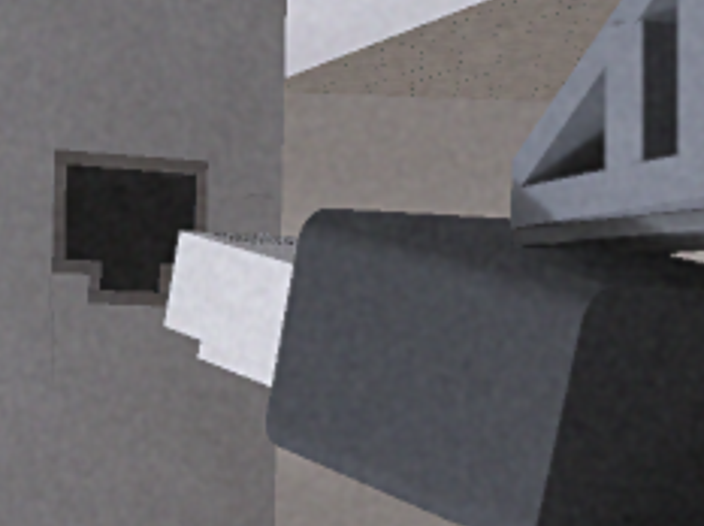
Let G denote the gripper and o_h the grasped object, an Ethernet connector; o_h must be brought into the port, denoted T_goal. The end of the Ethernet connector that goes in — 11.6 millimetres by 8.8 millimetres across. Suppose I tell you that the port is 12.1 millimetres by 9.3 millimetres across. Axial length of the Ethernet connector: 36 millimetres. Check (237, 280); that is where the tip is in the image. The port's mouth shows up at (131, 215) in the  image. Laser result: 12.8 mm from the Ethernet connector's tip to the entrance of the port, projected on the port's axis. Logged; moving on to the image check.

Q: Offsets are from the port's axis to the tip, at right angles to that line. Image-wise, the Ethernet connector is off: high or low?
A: Low
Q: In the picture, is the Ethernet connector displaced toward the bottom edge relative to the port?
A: Yes
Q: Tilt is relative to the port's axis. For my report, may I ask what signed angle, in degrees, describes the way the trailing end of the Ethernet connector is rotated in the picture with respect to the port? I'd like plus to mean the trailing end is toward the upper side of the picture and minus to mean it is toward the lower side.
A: -14°
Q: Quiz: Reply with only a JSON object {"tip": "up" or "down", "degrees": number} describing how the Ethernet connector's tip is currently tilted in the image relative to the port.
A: {"tip": "up", "degrees": 14}
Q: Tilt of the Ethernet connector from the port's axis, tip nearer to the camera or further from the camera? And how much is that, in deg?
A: further, 2°
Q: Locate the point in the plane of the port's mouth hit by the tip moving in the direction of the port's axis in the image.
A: (126, 286)
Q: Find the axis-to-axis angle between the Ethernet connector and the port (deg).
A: 14°
